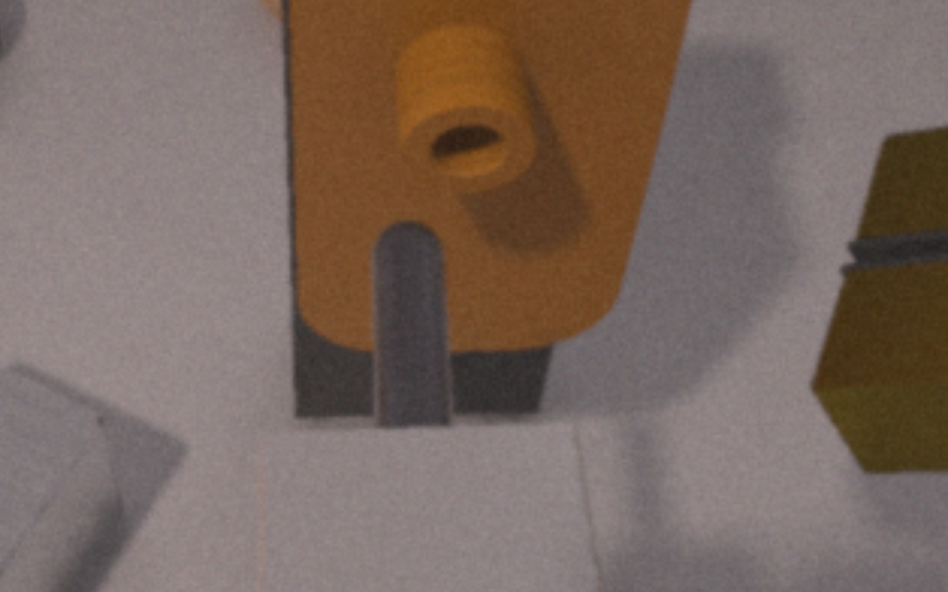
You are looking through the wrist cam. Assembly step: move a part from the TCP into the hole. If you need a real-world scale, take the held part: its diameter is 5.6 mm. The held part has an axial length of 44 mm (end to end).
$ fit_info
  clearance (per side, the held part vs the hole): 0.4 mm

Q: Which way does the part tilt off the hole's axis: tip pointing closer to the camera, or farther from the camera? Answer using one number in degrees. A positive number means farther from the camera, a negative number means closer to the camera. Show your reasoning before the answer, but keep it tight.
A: Tip at [406, 227]
10 mm back along its center line: [411, 335]
If it were straight, that would be at [413, 335]
The difference has a component of 0.6 px closer to the camera
At about 7.43 px/mm, that's 0.6 / 7.43 = 0.1 mm
Its tail end leans asin(0.1 / 10) = 1° that way, so its tip points farther from the camera
So: +1
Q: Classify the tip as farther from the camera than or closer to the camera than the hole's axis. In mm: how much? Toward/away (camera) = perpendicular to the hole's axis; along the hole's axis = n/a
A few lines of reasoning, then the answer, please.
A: Tip at [406, 227], hole at [468, 151]
Gap along the axis ≈ 11.1 mm
Pushed straight in, it lands at [399, 120]
Its miss has a component of 37.2 px closer to the camera
Scale that way ≈ 7.82 px/mm
Offset = 37.2 / 7.82 = 4.8 mm
So: closer, 4.8 mm
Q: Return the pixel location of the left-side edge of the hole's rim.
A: [431, 154]
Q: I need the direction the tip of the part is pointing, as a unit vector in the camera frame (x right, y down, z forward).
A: [0.04, -0.79, 0.61]
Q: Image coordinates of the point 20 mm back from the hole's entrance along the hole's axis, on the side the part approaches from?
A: [488, 351]
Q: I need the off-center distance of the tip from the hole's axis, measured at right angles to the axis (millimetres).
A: 7.3 mm
